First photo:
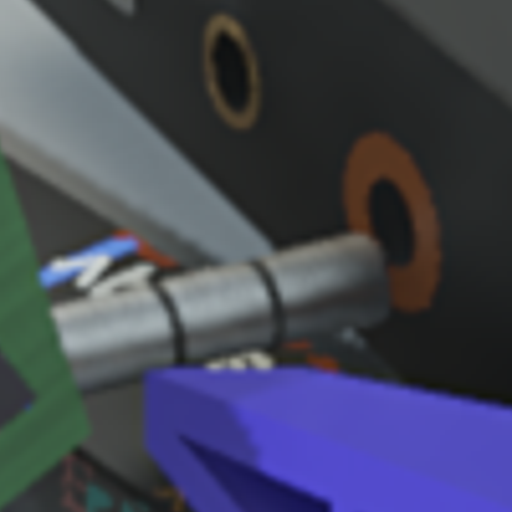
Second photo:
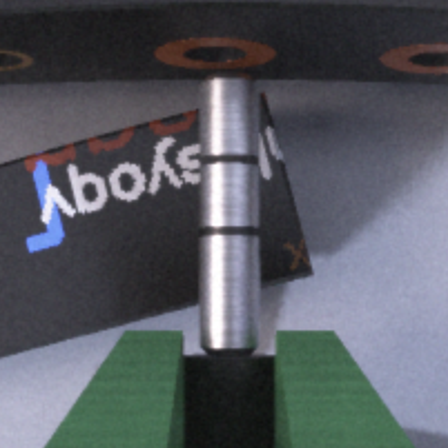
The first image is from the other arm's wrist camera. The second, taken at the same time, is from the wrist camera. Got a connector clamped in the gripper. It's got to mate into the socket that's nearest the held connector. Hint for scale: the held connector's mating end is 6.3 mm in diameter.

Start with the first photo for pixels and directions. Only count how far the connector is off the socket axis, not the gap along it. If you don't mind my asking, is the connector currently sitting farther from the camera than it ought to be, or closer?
farther

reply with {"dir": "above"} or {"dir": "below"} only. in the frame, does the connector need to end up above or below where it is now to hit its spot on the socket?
{"dir": "above"}

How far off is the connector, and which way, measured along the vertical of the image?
3 mm toward the bottom
